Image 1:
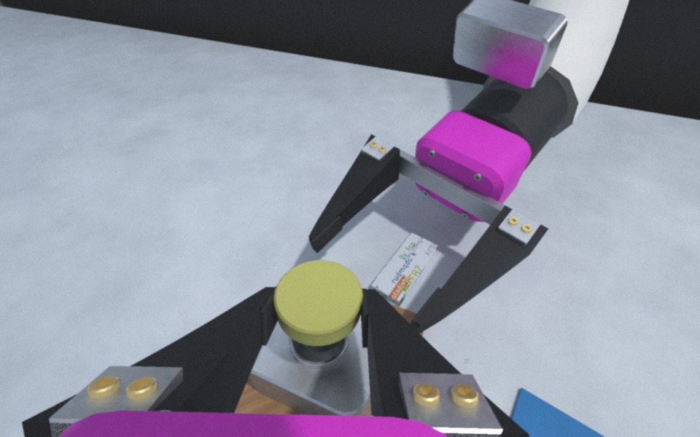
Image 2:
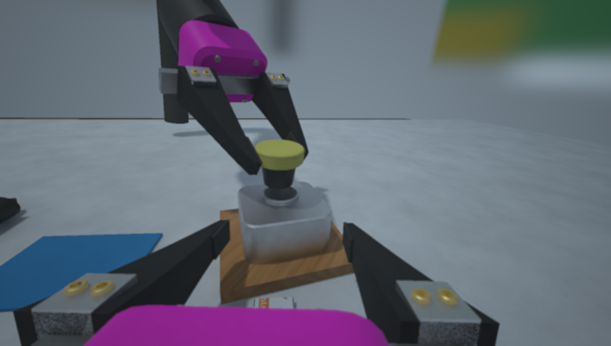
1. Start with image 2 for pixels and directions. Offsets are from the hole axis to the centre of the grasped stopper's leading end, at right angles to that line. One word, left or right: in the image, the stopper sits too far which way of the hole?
left

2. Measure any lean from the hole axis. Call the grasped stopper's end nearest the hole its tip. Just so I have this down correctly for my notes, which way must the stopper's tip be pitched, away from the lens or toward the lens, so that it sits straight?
Toward

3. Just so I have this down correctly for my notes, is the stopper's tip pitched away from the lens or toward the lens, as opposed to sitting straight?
Away
